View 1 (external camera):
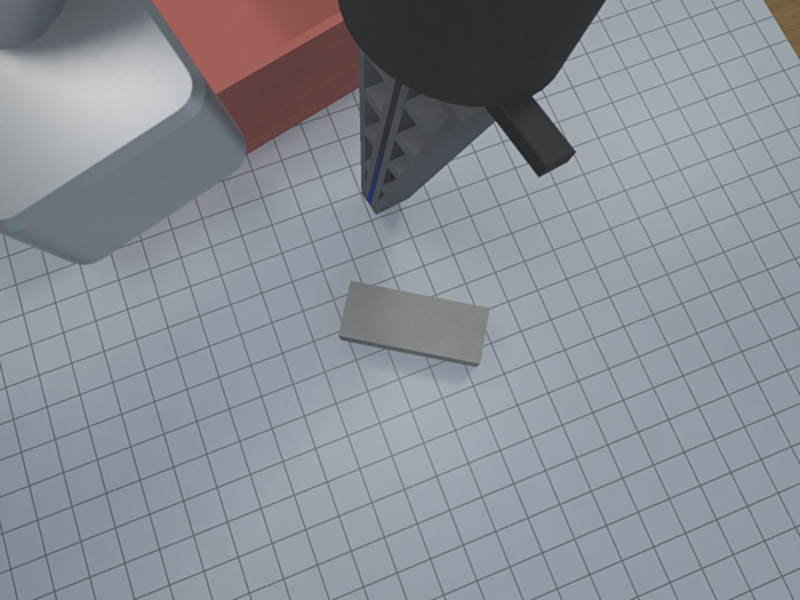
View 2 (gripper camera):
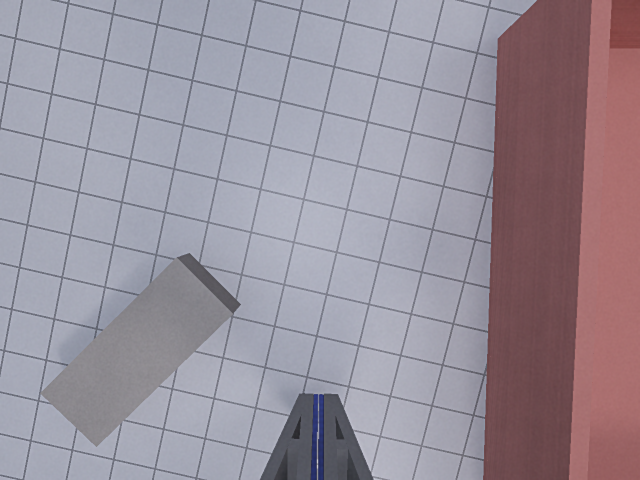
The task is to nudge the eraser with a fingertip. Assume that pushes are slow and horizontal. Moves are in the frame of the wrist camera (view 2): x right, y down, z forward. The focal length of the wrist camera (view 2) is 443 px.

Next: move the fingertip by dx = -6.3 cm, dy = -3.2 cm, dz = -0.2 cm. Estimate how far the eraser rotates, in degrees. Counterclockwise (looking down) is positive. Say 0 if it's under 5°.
41

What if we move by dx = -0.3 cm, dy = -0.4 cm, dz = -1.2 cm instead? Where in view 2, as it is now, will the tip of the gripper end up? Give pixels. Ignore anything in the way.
(307, 420)

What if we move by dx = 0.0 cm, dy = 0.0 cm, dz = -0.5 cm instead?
(318, 422)

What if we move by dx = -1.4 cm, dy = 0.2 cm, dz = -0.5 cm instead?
(273, 431)
